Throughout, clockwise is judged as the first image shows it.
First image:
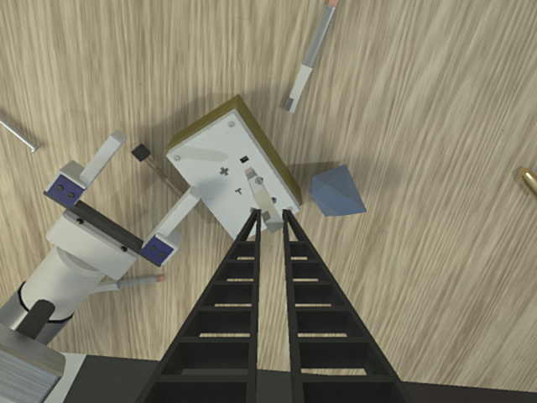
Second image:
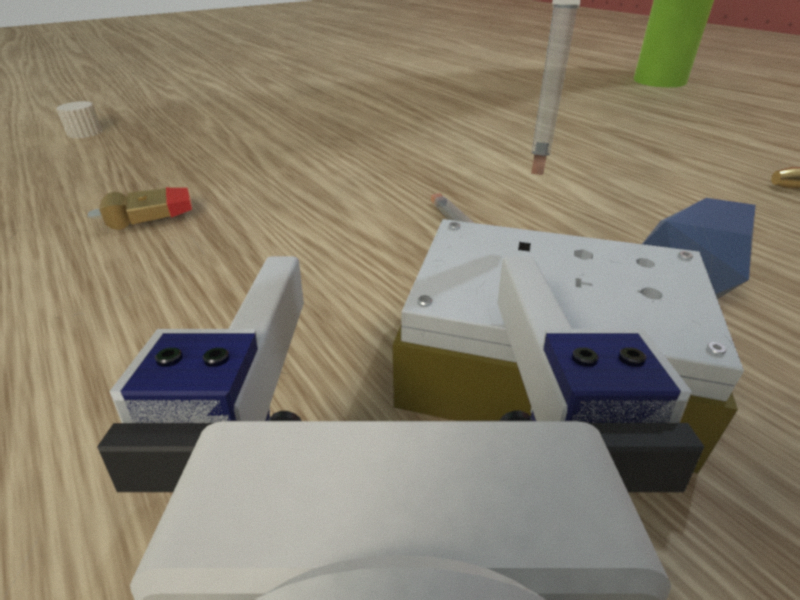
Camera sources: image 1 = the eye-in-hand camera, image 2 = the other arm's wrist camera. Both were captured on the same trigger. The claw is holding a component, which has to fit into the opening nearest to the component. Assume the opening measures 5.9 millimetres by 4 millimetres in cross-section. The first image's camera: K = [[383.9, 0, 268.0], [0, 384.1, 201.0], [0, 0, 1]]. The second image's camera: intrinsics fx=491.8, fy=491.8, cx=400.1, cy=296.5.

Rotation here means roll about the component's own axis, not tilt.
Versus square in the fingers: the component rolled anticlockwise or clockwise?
Anticlockwise
